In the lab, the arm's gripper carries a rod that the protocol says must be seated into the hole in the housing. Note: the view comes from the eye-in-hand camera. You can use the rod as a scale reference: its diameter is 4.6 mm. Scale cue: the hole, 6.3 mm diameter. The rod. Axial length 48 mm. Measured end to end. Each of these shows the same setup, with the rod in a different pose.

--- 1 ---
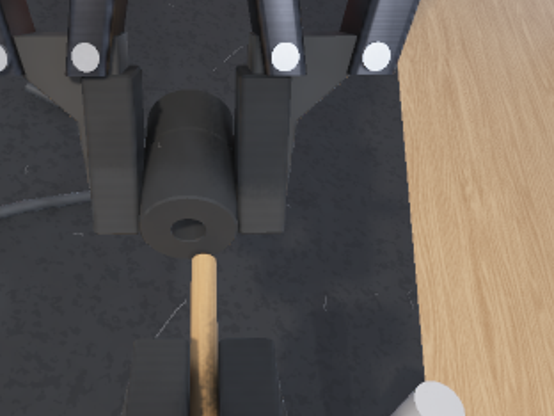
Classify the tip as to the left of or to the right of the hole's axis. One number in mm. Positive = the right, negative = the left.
2.9
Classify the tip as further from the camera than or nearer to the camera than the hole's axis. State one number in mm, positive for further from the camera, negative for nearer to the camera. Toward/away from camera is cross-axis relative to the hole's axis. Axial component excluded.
5.8

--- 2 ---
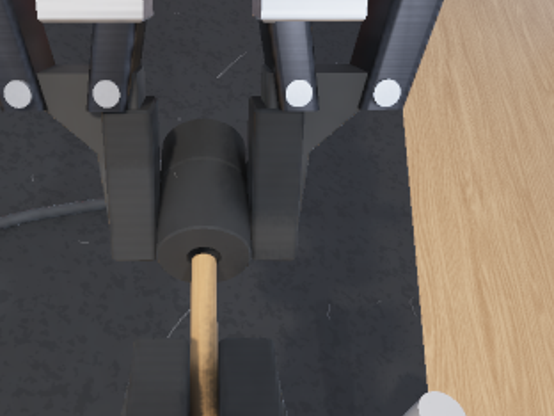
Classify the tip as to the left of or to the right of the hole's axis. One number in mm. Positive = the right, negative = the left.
0.0
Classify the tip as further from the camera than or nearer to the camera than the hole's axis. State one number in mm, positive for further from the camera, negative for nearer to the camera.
0.0

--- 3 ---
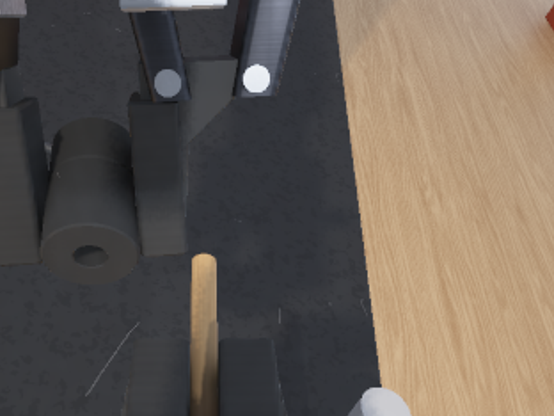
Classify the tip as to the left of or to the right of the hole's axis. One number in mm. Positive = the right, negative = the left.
21.2
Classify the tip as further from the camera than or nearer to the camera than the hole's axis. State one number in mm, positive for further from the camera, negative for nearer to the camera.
0.8

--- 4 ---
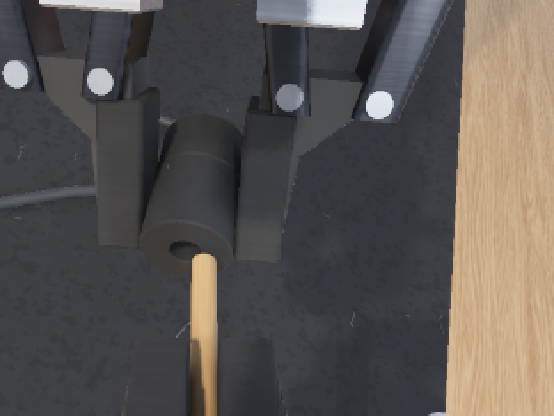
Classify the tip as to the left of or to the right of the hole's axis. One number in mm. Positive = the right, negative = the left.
3.7
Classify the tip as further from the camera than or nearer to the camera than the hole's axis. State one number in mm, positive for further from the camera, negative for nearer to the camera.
-0.7
